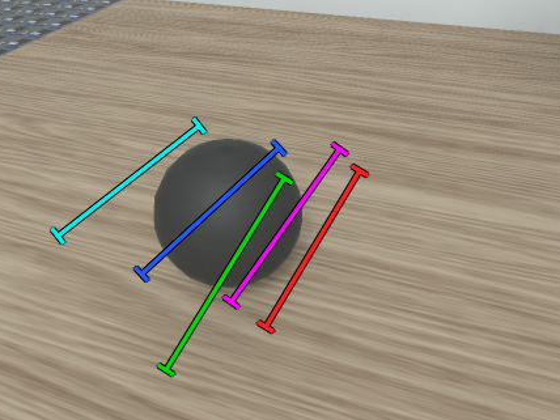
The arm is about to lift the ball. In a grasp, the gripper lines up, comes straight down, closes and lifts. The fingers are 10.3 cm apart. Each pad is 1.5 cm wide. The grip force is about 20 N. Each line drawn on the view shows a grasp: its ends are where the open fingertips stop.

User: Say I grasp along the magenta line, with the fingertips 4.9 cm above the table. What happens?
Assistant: It slips out as the fingers close.
